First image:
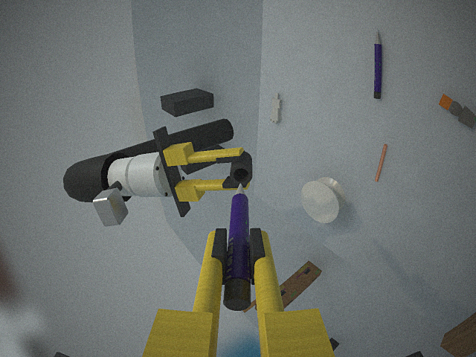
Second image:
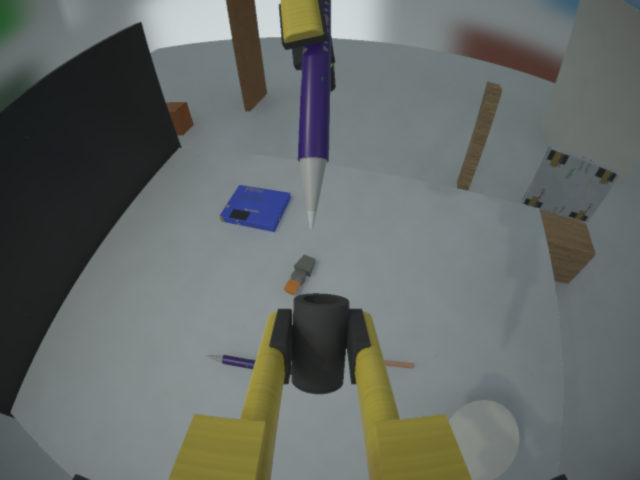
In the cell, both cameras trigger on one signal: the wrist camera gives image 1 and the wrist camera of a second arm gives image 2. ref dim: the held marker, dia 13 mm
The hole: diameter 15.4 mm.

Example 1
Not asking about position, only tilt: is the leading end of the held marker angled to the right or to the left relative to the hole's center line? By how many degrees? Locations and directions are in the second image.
Right, 1.4°

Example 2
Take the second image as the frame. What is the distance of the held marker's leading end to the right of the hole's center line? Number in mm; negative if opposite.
-6

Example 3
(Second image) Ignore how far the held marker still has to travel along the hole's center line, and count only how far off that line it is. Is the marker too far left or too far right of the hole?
left

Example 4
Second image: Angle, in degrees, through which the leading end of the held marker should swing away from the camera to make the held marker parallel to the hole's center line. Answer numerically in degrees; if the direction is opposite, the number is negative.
1.4

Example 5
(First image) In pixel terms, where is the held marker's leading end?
[240, 184]

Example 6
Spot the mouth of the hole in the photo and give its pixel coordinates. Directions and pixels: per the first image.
[241, 175]

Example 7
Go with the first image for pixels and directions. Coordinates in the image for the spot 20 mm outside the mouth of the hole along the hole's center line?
[240, 184]

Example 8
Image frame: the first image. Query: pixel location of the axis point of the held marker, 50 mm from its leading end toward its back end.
[239, 216]

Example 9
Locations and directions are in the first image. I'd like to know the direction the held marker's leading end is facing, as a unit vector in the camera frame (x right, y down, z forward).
[0.02, -0.44, 0.90]

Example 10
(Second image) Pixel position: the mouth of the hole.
[321, 299]

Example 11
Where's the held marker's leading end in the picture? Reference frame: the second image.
[311, 228]

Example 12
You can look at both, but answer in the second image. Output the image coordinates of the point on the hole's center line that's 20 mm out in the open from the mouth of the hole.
[324, 251]

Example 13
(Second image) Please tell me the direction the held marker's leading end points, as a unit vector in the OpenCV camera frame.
[-0.02, 1.00, 0.03]

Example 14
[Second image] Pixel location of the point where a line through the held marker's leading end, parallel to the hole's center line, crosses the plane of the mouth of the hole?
[308, 297]

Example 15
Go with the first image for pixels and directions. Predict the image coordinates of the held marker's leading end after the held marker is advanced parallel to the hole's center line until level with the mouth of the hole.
[241, 170]

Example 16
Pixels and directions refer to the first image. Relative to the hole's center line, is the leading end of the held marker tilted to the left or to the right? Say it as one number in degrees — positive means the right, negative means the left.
-1.0
